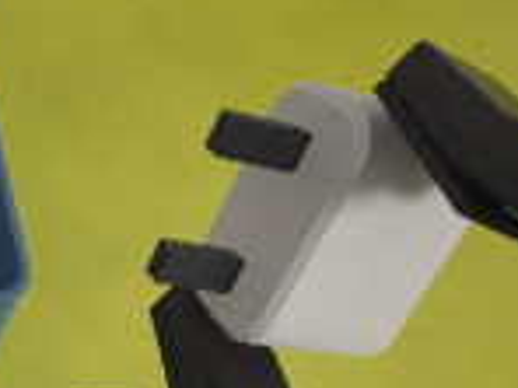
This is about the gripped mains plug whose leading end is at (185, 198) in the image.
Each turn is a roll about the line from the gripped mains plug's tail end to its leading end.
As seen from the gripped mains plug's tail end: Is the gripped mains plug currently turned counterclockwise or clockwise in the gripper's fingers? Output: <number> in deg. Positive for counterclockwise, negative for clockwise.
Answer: -17.0

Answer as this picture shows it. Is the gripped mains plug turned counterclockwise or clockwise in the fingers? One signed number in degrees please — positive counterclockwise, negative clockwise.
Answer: +17.0

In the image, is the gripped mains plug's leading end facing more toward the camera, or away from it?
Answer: Toward

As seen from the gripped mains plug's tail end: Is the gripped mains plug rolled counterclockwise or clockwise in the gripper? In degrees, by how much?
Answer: 17.0 degrees clockwise

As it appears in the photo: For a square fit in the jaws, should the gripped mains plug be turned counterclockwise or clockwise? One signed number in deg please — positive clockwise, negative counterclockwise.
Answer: +17.0
